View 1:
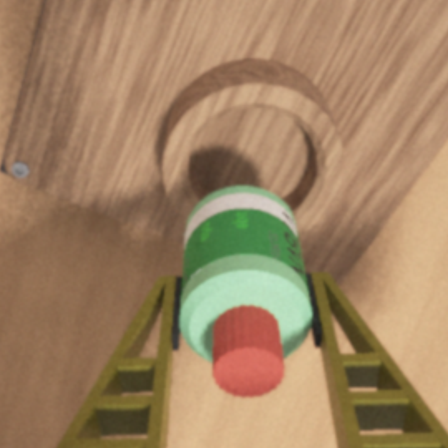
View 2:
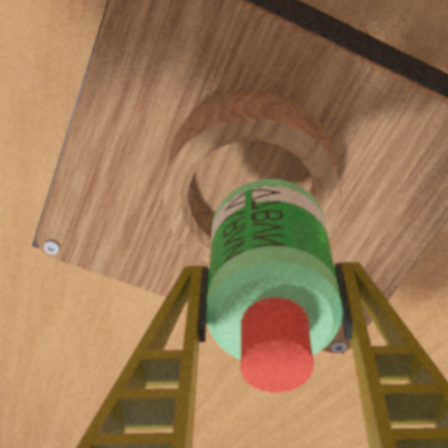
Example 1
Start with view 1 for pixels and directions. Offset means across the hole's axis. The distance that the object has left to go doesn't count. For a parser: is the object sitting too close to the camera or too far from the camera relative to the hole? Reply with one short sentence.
It is too far from the camera.
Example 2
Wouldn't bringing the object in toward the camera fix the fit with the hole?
Yes
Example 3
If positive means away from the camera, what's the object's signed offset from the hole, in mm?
+4.8 mm
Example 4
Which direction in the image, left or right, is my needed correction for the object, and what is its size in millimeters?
Right, 4.2 mm
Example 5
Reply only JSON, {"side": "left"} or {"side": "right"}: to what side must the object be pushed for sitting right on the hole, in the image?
{"side": "right"}
